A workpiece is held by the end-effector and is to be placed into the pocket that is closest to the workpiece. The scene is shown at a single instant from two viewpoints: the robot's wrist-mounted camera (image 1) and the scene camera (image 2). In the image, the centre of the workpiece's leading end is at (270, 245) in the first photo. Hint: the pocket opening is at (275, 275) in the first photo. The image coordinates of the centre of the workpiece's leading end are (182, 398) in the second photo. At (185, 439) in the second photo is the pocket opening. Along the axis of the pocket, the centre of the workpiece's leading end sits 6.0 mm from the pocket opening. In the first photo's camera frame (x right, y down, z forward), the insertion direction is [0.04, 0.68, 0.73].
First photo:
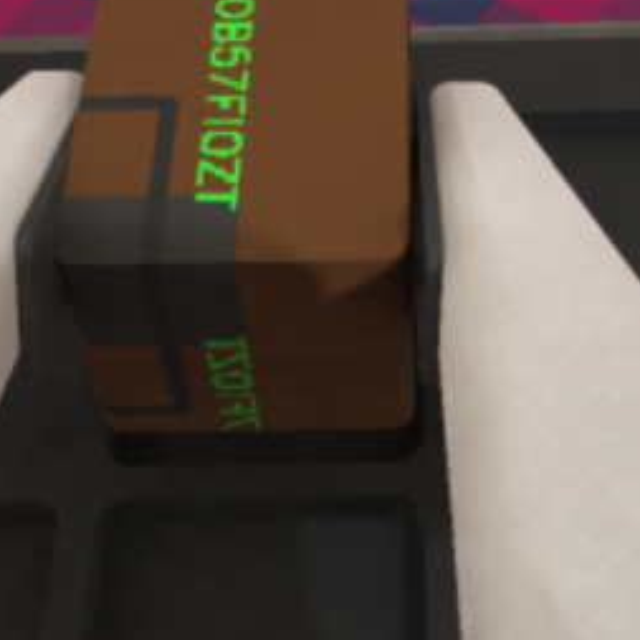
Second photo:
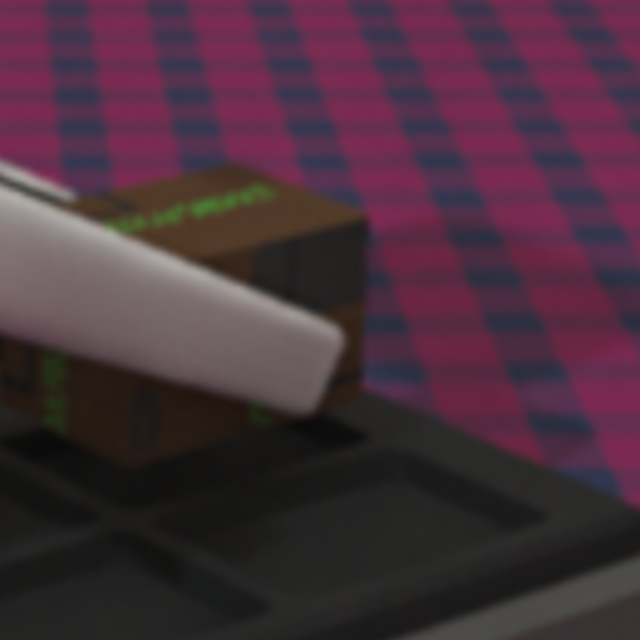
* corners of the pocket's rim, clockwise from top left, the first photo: (151, 120), (419, 114), (424, 461), (102, 467)
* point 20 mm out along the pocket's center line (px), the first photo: (255, 149)
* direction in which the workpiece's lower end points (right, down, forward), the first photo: [0.03, 0.68, 0.73]
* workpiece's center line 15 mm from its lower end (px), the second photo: (184, 291)
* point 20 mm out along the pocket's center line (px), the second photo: (187, 297)
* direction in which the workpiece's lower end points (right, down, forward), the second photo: [-0.01, 0.97, 0.23]
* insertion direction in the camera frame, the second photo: [-0.01, 0.97, 0.23]
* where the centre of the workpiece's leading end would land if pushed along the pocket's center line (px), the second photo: (181, 441)
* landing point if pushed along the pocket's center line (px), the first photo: (275, 280)
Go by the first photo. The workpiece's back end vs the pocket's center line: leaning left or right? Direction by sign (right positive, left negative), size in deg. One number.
0
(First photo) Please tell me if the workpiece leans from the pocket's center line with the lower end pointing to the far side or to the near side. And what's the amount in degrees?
0°
